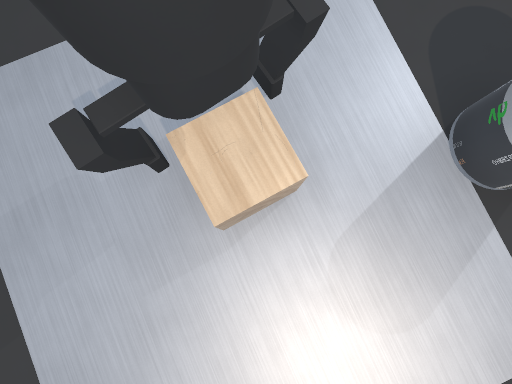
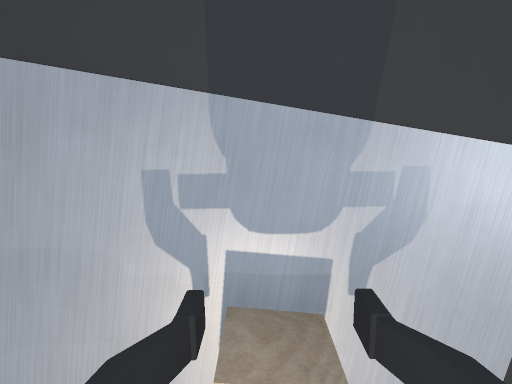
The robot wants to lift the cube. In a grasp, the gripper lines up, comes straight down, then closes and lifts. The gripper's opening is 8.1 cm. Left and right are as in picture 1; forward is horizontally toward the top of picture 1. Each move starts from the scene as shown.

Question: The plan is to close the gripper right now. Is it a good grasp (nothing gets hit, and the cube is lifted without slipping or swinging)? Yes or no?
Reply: No

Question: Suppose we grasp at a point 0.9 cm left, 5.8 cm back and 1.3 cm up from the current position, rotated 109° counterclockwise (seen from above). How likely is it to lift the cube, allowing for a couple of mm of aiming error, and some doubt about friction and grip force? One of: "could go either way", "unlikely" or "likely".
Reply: unlikely

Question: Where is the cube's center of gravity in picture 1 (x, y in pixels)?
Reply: (238, 166)
